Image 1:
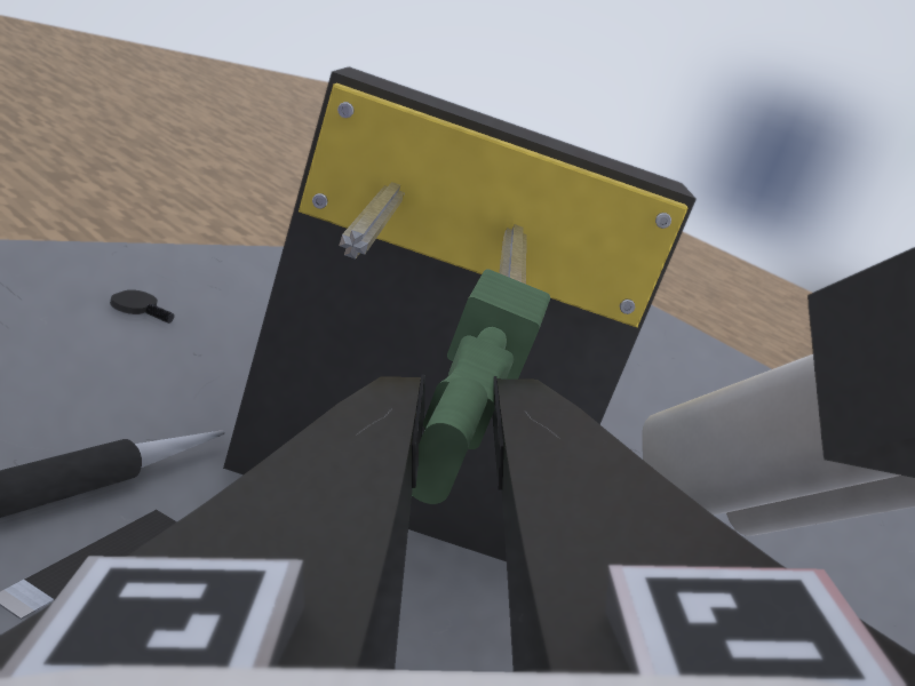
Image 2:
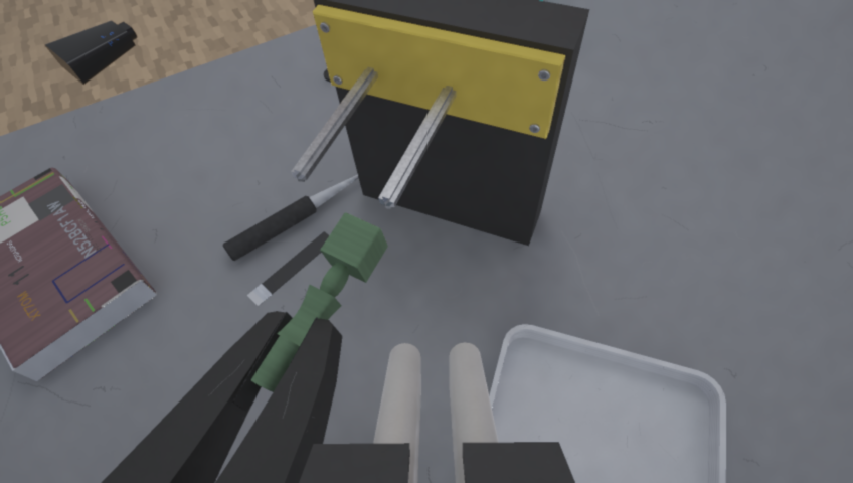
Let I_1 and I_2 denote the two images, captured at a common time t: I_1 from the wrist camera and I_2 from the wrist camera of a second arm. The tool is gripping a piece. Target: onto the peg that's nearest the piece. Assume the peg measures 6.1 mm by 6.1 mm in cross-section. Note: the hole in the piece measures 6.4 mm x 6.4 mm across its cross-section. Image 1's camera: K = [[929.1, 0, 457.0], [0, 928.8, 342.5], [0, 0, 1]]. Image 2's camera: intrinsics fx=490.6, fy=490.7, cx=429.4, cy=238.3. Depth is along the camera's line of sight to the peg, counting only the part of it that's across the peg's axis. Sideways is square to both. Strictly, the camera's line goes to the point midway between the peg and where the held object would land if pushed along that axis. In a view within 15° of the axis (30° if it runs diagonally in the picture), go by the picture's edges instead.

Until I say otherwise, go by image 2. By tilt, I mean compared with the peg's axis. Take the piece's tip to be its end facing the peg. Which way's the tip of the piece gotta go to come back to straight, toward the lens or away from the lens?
Away

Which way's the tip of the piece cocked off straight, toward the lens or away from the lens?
Toward

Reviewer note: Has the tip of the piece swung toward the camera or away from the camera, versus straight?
The tip has swung 10.7° toward the camera.

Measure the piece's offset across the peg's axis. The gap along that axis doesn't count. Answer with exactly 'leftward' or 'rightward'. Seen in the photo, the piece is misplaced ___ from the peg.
leftward

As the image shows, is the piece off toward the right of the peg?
No

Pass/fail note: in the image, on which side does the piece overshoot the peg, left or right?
Left

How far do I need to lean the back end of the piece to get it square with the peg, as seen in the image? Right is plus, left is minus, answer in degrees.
2.4°
